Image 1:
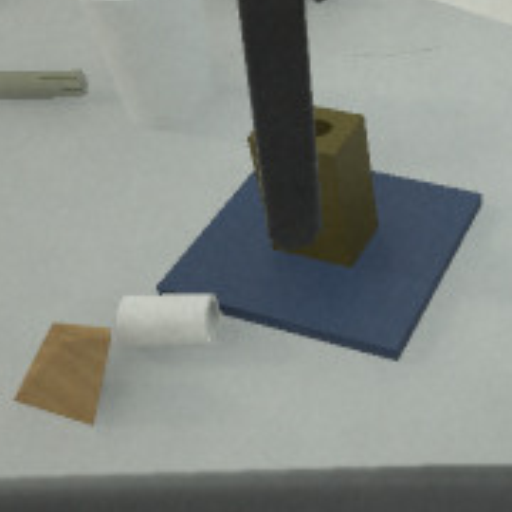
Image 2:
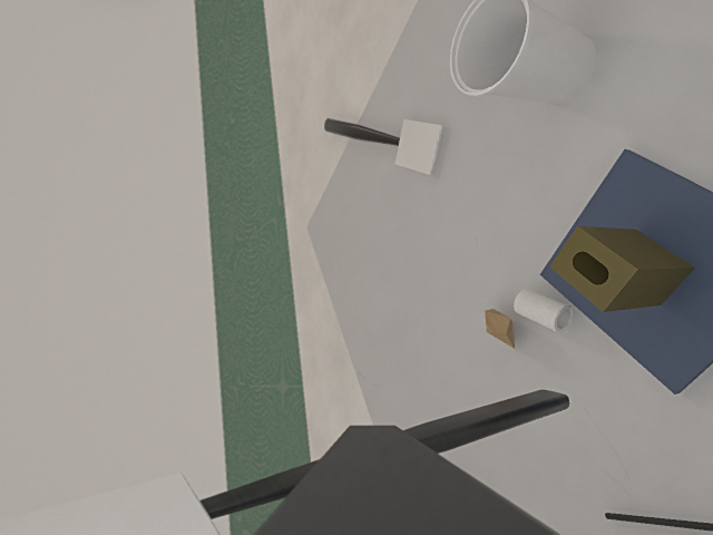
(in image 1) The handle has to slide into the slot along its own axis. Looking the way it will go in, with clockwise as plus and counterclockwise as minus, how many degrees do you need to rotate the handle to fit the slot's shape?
+38°
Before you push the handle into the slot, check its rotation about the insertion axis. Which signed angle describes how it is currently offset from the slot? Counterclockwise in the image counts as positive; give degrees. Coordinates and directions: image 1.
+38°
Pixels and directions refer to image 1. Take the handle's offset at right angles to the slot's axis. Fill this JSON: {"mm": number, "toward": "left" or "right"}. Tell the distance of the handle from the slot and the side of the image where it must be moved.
{"mm": 7.1, "toward": "right"}
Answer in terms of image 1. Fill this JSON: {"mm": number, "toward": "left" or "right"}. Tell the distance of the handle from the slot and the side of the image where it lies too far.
{"mm": 7.1, "toward": "left"}
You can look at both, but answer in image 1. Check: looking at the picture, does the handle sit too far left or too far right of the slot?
Too far left
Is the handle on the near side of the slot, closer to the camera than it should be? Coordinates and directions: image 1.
Yes
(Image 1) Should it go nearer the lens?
No
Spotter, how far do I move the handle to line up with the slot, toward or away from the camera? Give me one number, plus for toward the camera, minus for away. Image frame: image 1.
-45.4 mm
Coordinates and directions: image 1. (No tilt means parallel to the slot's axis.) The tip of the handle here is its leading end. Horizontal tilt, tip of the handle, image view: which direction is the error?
Left
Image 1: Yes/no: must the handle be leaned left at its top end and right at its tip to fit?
yes
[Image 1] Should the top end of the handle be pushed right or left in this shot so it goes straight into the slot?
Left.
